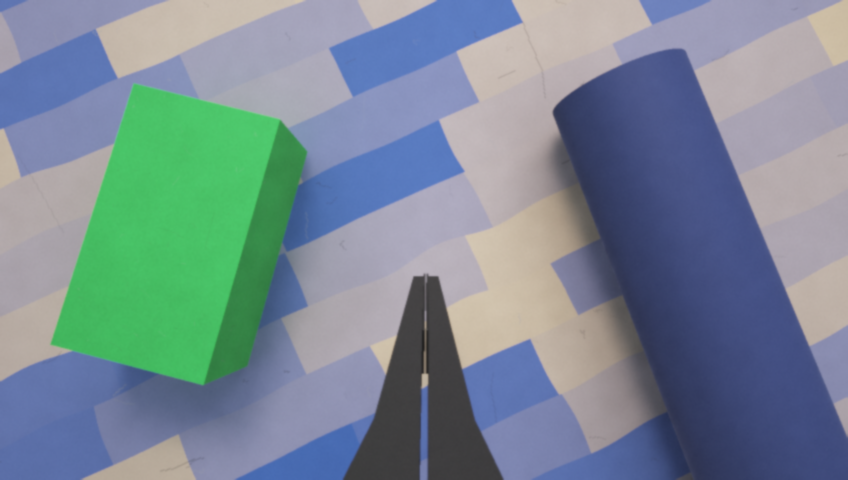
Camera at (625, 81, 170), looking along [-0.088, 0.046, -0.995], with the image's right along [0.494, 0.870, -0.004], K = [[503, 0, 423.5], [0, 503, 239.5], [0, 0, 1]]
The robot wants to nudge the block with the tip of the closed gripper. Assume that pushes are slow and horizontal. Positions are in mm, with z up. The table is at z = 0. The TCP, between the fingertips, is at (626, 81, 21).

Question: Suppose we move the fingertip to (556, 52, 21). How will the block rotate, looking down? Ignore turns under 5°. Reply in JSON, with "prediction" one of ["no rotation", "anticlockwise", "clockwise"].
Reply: {"prediction": "anticlockwise"}

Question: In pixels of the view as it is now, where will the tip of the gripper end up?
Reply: (230, 139)
